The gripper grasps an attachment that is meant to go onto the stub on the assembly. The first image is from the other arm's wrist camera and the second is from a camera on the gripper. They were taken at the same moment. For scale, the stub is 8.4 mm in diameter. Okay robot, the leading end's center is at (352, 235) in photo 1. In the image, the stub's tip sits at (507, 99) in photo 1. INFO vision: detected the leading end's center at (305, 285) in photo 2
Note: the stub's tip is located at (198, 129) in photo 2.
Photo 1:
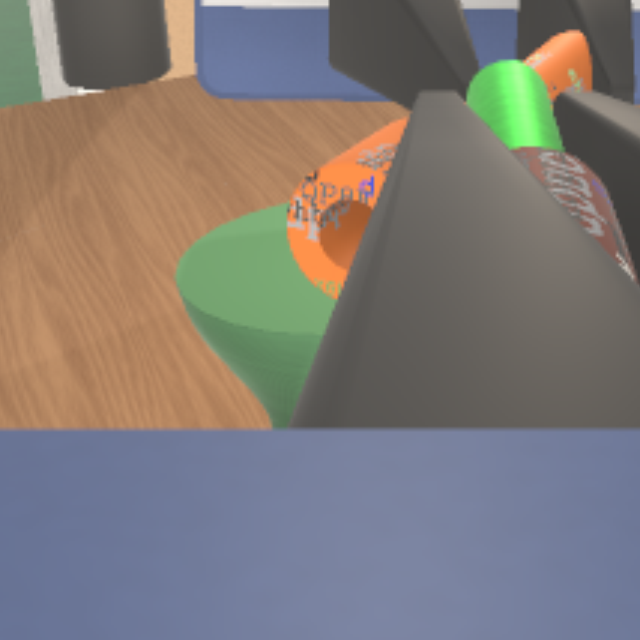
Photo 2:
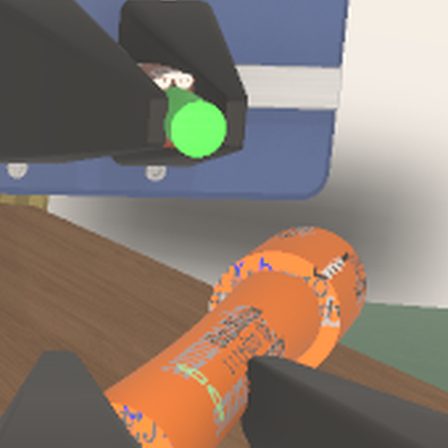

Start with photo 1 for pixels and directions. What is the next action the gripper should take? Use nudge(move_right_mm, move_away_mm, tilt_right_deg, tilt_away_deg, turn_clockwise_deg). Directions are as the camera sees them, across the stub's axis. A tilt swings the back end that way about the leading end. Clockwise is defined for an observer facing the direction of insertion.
nudge(17.0, -20.5, -22, -2, 0)

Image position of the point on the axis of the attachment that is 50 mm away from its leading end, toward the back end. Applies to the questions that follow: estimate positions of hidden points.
(493, 129)

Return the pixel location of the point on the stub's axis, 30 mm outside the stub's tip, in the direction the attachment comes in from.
(494, 31)

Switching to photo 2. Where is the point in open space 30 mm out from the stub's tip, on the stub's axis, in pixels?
(224, 150)

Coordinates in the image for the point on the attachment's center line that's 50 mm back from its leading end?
(222, 365)

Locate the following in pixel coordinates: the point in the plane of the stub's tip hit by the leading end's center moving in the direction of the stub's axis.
(289, 268)

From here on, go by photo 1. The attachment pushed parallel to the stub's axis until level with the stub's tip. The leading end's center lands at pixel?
(347, 280)
